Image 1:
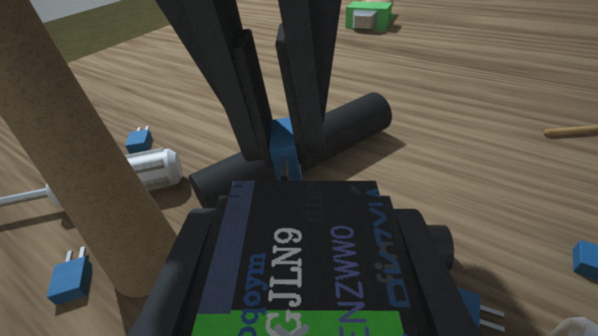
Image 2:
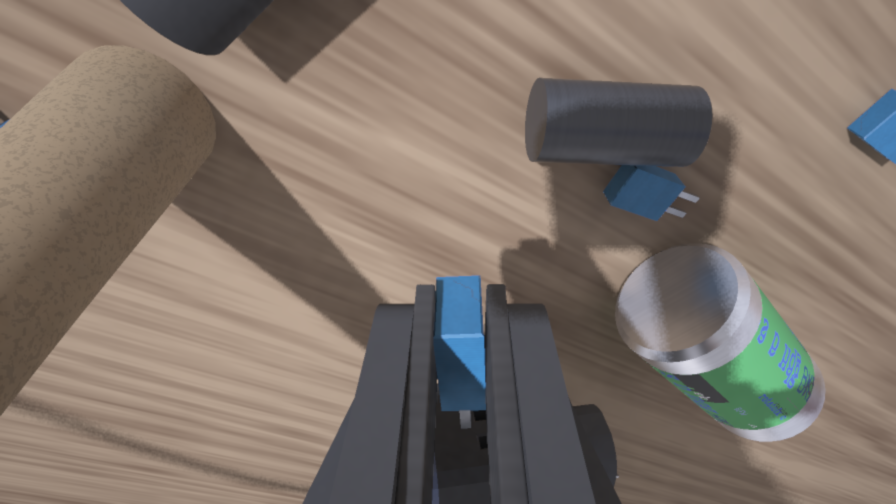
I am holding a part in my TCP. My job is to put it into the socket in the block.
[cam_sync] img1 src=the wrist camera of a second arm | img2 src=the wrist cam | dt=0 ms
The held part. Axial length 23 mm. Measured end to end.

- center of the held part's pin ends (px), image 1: (286, 187)
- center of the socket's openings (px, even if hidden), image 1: (299, 205)
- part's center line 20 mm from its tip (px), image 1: (286, 140)
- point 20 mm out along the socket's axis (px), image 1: (299, 152)
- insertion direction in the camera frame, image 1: [-0.01, 0.62, -0.79]
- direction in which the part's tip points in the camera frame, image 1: [0.04, 0.61, -0.79]
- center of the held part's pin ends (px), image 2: (465, 409)
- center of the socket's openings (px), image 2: (483, 427)
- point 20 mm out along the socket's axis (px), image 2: (487, 345)
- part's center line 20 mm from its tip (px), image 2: (459, 319)
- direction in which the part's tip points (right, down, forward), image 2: [0.06, 0.78, 0.62]
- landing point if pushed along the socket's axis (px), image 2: (465, 430)
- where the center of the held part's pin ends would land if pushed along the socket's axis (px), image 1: (285, 204)
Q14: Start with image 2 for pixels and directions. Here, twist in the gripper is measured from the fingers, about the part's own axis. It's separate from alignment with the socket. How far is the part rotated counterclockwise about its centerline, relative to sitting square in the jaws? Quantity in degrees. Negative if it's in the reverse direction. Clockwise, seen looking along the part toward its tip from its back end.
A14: 0
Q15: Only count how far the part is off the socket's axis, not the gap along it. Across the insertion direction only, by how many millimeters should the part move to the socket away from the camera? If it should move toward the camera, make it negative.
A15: +0.7 mm
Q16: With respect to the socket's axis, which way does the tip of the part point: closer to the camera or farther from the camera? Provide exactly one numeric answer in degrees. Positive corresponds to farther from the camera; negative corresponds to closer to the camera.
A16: 0
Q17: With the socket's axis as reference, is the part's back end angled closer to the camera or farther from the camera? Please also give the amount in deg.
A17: 0°
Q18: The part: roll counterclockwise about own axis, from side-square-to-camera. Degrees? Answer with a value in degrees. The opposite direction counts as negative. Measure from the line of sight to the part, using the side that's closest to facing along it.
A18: -3
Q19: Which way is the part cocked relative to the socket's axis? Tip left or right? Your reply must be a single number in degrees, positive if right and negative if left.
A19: 3
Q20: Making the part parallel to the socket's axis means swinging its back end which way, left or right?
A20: right
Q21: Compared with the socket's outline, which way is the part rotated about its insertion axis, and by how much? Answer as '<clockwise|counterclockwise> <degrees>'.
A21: clockwise 9
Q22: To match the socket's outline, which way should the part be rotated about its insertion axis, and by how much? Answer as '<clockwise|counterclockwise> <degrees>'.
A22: counterclockwise 9
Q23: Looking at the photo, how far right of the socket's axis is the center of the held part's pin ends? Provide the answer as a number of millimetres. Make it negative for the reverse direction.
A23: -2.8
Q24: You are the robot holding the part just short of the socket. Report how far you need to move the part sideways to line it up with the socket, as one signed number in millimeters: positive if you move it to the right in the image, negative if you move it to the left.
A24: +2.8 mm
